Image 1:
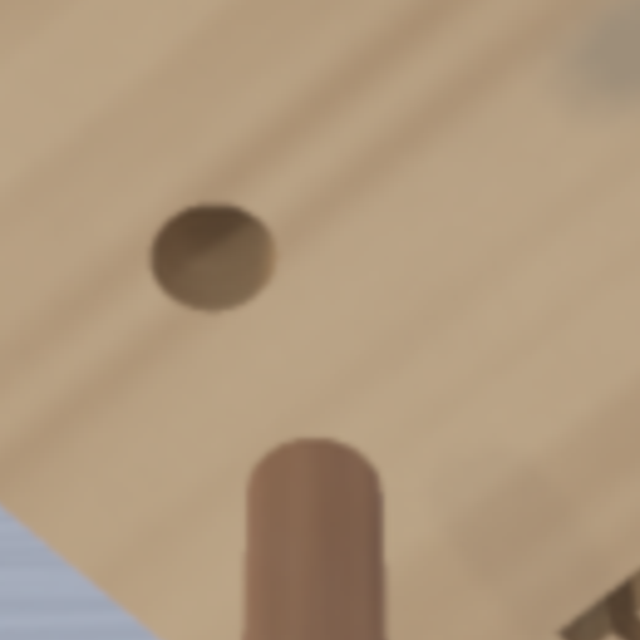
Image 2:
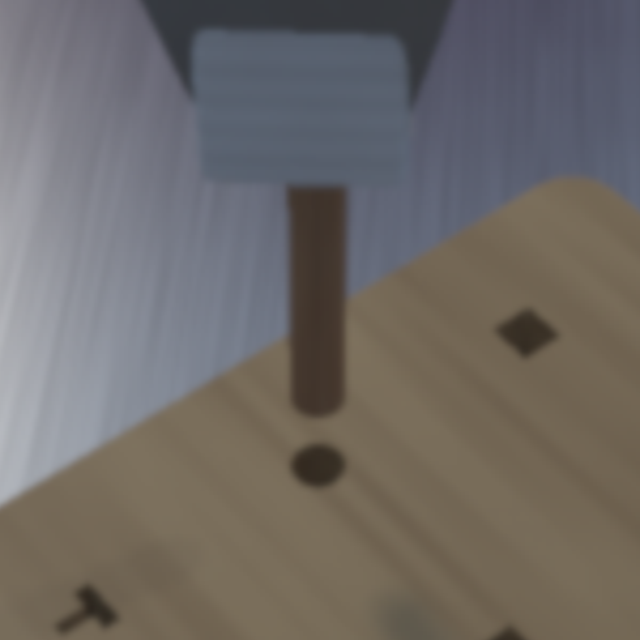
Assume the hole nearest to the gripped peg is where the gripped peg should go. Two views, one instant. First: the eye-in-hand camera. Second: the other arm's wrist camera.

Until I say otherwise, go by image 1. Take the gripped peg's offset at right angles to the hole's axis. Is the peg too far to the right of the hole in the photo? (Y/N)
Y
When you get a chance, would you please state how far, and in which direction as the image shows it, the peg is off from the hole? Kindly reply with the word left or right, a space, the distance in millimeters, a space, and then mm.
right 2.8 mm
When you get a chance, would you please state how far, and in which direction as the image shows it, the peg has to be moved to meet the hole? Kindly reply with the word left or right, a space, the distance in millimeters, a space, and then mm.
left 2.8 mm
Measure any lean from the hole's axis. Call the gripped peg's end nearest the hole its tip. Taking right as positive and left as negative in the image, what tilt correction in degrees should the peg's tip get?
-3.2°
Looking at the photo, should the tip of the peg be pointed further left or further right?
It should be pointed further left.
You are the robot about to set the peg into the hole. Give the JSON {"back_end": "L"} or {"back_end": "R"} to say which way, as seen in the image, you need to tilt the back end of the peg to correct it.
{"back_end": "R"}
